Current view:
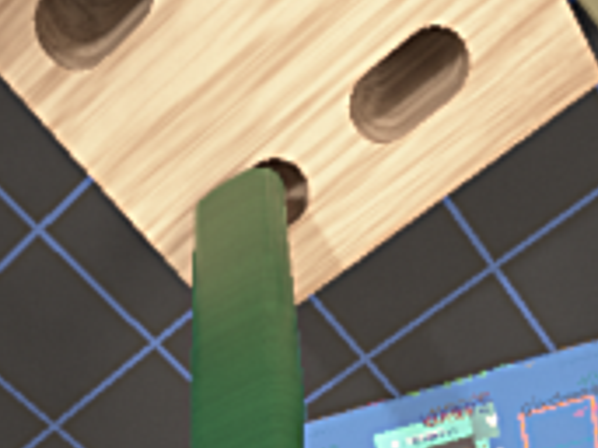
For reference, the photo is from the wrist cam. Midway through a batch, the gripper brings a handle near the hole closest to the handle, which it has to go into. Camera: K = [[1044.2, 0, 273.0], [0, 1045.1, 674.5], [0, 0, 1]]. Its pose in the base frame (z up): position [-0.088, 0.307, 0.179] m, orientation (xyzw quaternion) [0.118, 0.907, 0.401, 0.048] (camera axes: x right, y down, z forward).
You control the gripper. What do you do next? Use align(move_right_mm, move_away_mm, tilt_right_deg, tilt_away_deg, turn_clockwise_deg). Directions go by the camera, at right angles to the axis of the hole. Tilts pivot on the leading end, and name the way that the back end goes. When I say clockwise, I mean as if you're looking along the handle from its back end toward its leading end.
align(2.4, 3.1, -2, -3, -10)
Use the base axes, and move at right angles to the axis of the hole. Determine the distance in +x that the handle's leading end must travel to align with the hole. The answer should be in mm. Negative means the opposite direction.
-1.4
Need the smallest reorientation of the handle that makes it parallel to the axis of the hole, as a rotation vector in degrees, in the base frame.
[3, 1, 0]
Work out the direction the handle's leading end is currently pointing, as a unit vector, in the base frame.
[0.02, -0.06, -1.00]
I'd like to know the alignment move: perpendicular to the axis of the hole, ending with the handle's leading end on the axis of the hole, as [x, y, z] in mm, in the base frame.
[-1.4, 3.6, 0.0]
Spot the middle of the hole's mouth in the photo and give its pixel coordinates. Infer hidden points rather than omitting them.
(255, 209)
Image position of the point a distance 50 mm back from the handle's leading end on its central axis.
(247, 420)
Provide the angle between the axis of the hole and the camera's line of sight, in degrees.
23.6°
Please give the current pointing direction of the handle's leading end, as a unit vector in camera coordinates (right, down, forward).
[-0.04, -0.77, 0.64]
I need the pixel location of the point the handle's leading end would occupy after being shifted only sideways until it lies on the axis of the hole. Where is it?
(255, 212)
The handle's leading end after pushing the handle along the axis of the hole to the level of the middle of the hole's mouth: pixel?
(238, 186)
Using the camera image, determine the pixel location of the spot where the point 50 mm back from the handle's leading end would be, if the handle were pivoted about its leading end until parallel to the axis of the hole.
(230, 399)
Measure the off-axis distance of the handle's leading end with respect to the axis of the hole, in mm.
3.9 mm
